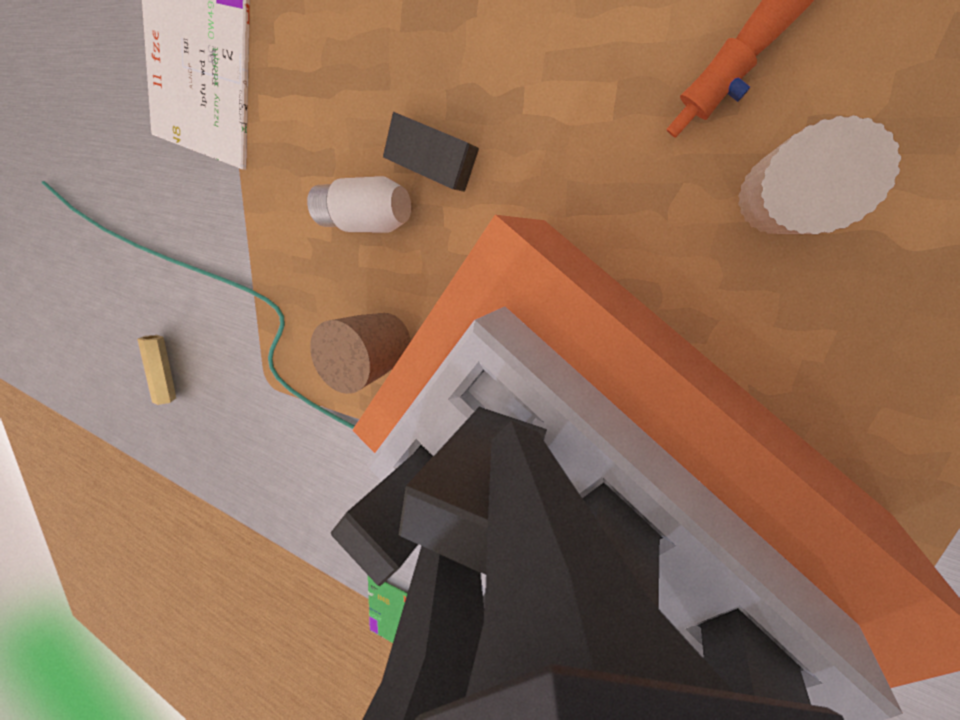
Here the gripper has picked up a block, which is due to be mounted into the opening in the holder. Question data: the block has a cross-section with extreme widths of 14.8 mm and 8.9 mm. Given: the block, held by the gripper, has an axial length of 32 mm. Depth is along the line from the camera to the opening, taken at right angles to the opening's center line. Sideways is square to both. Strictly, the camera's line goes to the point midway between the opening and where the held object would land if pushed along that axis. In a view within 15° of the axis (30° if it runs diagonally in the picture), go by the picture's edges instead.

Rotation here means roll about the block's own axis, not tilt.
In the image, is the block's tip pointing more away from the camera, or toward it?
away

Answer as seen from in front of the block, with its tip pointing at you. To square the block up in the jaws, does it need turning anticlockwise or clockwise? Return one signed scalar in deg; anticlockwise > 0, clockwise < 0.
26
